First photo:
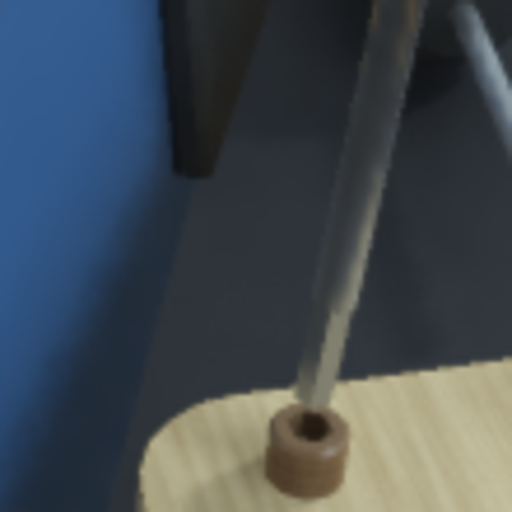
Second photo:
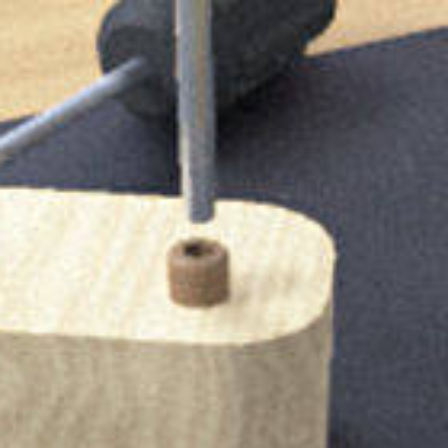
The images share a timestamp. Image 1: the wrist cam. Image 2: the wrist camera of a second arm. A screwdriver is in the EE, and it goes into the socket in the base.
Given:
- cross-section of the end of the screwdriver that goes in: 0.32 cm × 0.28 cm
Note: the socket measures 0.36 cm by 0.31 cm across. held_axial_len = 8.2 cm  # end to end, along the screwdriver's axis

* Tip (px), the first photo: [312, 395]
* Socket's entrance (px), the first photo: [310, 426]
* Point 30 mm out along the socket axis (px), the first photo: [353, 98]
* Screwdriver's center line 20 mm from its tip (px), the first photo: [357, 191]
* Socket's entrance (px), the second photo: [198, 250]
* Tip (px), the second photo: [200, 219]
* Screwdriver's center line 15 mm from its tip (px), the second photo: [195, 68]
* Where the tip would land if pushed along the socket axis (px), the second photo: [200, 249]
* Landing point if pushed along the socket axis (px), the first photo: [308, 427]
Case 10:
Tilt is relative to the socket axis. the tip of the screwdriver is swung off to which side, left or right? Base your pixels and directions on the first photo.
left
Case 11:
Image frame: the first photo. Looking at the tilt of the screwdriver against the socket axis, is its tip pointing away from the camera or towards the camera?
Away
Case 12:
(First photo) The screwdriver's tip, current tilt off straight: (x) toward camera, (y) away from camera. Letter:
y
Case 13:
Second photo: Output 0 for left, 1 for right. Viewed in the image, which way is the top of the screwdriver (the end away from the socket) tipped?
0
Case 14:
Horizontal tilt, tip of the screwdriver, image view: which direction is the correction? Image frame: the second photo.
Left
